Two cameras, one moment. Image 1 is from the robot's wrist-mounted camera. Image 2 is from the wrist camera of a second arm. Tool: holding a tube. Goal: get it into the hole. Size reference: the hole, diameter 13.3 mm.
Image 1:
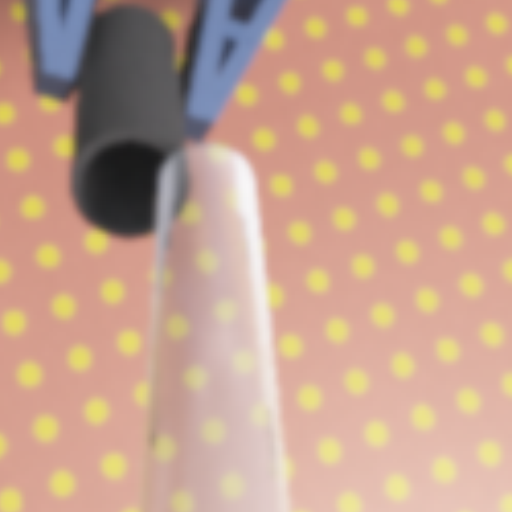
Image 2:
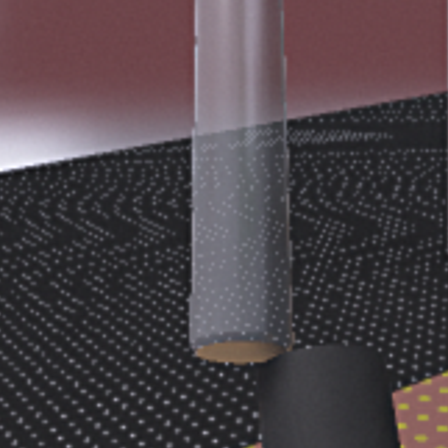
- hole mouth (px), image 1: (129,184)
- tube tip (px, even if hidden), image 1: (206,185)
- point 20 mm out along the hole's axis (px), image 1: (131,261)
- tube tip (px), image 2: (241,352)
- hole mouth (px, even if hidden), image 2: (320,367)
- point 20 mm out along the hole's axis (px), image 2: (301,222)
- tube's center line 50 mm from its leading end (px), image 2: (239,7)
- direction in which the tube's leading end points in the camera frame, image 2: [0.01, 0.89, -0.46]
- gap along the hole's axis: 1.6 mm
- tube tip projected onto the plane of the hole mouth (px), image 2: (243,365)
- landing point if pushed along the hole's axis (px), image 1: (205,179)

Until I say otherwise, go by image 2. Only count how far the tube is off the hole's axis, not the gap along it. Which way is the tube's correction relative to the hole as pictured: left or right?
Right

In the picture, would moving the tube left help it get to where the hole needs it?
No

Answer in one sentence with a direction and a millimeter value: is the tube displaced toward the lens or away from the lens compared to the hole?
It is displaced 3.9 mm toward the lens.

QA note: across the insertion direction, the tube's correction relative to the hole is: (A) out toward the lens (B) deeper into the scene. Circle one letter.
B

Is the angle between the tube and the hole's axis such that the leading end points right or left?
left

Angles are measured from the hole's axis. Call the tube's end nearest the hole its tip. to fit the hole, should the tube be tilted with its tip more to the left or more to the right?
right

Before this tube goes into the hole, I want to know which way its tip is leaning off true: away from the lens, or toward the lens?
Away from the lens

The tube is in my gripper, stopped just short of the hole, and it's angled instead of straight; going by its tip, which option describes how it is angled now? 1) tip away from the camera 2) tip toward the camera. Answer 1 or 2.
1
